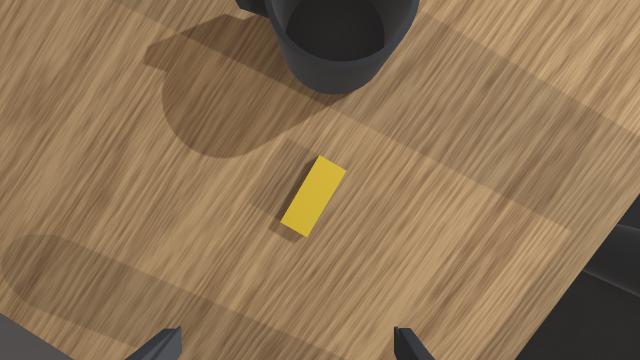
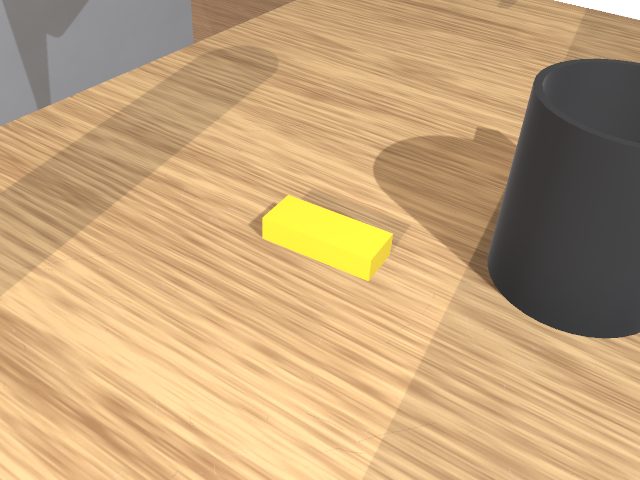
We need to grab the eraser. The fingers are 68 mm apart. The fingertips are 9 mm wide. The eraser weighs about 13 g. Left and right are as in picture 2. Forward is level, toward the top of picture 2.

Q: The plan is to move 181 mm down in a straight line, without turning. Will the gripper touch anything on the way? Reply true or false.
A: true
